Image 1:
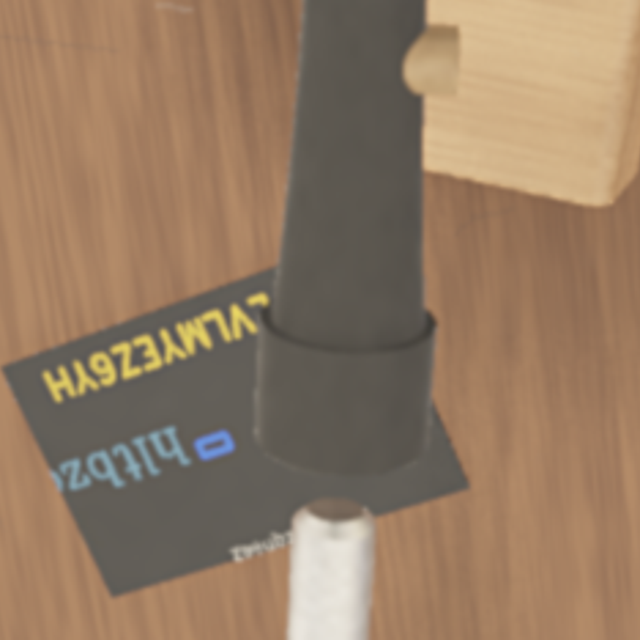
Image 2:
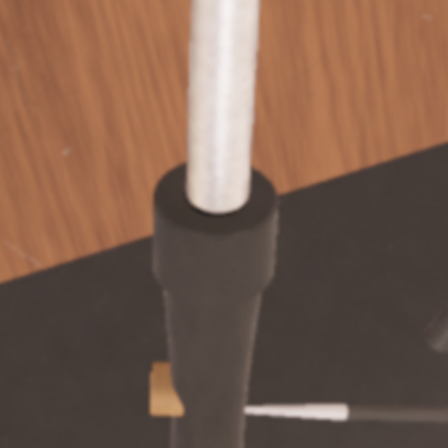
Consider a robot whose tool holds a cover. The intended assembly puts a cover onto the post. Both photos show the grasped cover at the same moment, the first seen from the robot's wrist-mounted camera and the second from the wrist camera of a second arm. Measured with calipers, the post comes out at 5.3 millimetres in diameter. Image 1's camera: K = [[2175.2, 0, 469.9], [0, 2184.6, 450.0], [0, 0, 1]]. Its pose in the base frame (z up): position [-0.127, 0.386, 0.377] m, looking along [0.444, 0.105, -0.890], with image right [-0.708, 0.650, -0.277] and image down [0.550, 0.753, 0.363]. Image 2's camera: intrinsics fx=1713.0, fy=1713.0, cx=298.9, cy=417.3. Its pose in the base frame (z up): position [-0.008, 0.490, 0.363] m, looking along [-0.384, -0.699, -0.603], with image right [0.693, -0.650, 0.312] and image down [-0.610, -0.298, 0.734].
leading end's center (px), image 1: x=341, y=440
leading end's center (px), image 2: x=215, y=195
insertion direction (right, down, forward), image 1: [-0.08, 0.91, 0.41]

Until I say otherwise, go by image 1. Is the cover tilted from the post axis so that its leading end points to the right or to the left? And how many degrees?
0°

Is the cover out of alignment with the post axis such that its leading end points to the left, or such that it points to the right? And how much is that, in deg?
0°
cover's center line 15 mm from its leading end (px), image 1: x=353, y=218
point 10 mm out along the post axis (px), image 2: x=213, y=281
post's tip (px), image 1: x=335, y=510
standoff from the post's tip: 3.1 mm
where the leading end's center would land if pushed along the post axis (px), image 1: x=339, y=484
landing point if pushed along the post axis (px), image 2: x=216, y=168

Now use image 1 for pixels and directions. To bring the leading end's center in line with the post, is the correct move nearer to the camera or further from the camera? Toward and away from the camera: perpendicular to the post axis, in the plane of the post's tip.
nearer

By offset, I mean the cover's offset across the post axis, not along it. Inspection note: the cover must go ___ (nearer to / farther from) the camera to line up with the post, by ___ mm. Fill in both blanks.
Nearer to, 3.9 mm
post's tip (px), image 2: x=217, y=197

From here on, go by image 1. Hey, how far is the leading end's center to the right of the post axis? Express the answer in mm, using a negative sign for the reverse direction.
0.1
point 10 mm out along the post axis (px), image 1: x=344, y=362

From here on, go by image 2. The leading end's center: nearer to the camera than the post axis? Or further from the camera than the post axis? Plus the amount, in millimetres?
3.9 mm further

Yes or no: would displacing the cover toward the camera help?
Yes
